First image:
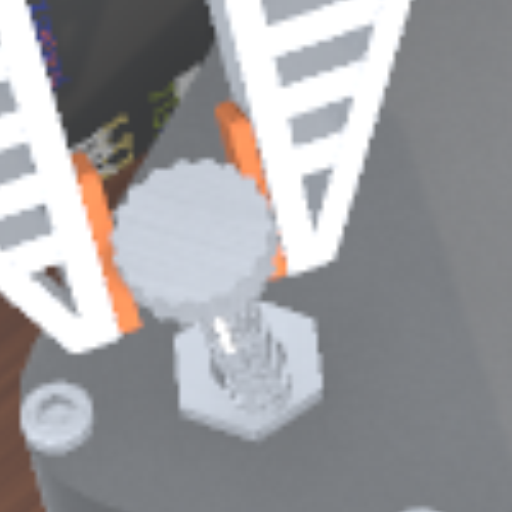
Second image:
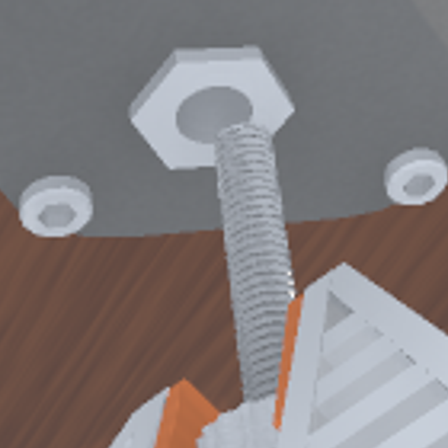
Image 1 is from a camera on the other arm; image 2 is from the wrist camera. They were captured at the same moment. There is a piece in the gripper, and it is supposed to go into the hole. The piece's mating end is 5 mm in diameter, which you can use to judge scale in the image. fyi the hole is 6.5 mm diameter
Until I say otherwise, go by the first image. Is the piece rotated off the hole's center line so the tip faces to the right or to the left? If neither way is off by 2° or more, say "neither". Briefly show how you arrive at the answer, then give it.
Tip at [262, 390]
20 mm back along its center line: [215, 285]
If it were straight, that would be at [244, 251]
The difference has a component of 32.9 px to the left
At about 13.18 px/mm, that's 32.9 / 13.18 = 2.5 mm
Its back end leans asin(2.5 / 20) = 7° that way, so its tip points to the right
Final answer: Right

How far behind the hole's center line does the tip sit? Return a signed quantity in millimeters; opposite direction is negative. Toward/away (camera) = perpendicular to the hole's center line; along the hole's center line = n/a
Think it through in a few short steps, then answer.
The first image: tip at [262, 390], hole at [247, 361]
The second image: tip at [242, 138], hole at [214, 115]
Let g be the gap along the axis, d the offset away from the first image's camera, and s the offset to the right in the first image
s ≈ 0.9 mm
In the first image it looks -2.5 mm out along the axis: 0.54 g + 0.84 d = -2.5
In the second image it looks 2.5 mm out along the axis: 0.69 g - 0.69 d - 0.22 s = 2.5
Solving: g = 0.6 mm, d = -3.3 mm
Final answer: -3.3

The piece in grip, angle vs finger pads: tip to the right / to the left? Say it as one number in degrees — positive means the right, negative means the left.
9

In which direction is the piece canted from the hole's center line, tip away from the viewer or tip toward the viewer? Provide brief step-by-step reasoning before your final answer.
Tip at [262, 390]
20 mm back along its center line: [215, 285]
If it were straight, that would be at [244, 251]
The difference has a component of 27.4 px toward the viewer
At about 10.75 px/mm, that's 27.4 / 10.75 = 2.5 mm
Its back end leans asin(2.5 / 20) = 7° that way, so its tip points away from the viewer
Final answer: Away

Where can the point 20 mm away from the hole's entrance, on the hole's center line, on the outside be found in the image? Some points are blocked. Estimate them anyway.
[228, 222]

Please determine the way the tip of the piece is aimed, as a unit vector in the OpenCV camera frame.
[0.10, 0.51, 0.86]

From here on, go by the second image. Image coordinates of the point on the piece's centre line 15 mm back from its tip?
[263, 296]

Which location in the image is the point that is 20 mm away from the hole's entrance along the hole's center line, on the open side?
[256, 304]

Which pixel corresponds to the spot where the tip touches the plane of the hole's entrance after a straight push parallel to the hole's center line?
[241, 134]

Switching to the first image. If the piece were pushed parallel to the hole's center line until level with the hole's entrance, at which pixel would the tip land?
[262, 394]
